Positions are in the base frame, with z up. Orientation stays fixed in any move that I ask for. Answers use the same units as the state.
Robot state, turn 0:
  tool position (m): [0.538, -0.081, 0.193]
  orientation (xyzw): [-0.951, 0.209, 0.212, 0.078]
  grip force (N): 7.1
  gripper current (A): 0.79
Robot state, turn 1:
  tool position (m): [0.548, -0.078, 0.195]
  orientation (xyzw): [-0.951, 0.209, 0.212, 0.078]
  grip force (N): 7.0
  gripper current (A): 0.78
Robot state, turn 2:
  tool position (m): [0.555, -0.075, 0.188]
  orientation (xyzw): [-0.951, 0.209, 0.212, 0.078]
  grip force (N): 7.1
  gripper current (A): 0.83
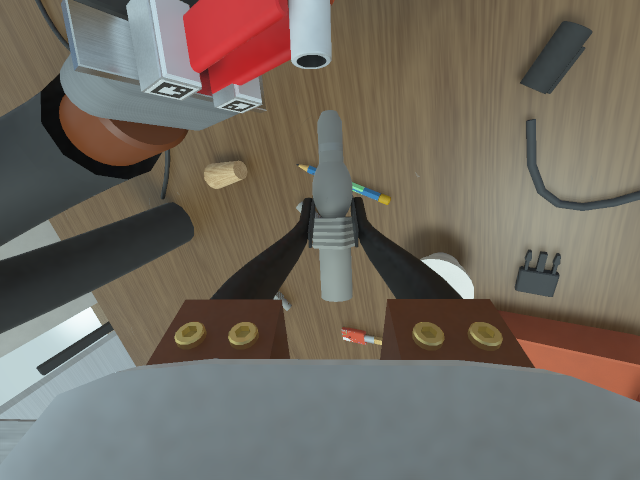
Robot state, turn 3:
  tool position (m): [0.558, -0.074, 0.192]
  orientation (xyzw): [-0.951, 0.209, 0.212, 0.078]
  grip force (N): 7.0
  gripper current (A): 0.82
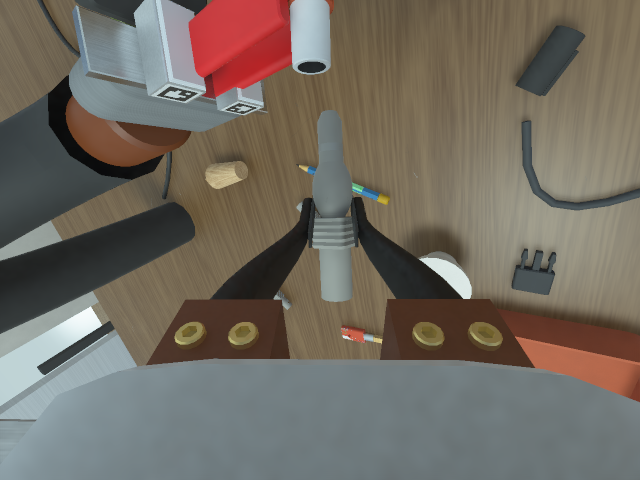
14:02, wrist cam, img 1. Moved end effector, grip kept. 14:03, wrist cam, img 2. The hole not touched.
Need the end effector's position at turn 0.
[0.538, -0.081, 0.193]

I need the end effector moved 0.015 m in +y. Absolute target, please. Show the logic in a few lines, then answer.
Now at [0.558, -0.074, 0.192]
Move by [0.000, 0.015, 0.000]
x: 0.558 + 0.000 = 0.558
y: -0.074 + 0.015 = -0.059
z: 0.192 + 0.000 = 0.192
Answer: [0.558, -0.059, 0.192]

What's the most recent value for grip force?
7.0 N
